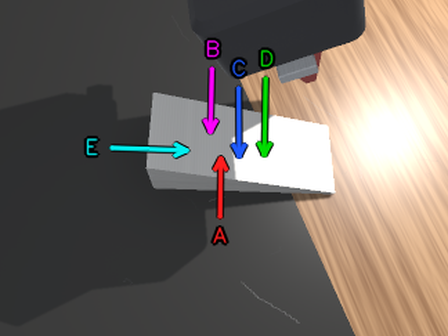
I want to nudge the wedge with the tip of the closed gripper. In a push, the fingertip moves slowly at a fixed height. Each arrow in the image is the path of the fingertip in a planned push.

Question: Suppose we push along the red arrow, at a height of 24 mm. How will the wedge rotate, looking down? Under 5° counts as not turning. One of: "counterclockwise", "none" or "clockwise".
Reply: none
